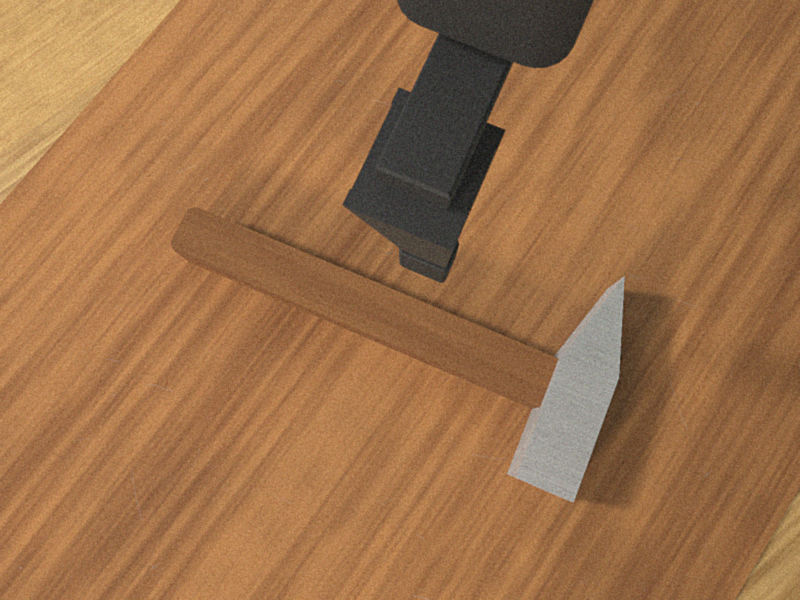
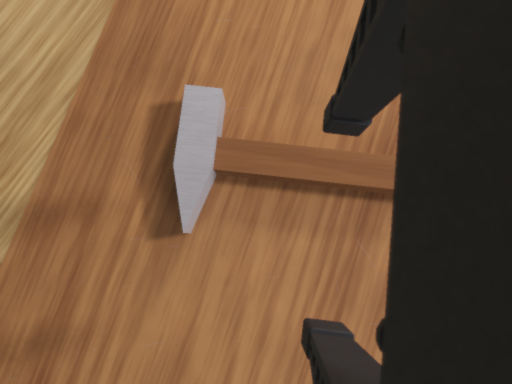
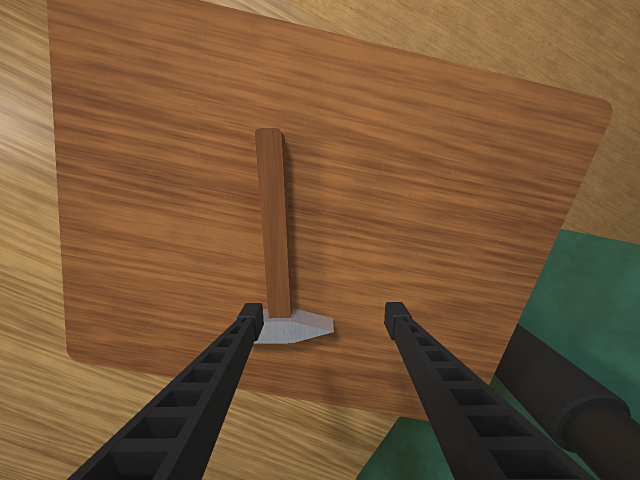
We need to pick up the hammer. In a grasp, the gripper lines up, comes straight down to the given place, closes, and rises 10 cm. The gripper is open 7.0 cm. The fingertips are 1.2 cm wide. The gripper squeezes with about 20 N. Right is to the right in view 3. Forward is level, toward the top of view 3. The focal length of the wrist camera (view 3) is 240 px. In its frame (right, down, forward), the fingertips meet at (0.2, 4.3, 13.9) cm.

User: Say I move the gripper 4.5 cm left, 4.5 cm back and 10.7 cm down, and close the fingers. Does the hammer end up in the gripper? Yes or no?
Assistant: Yes
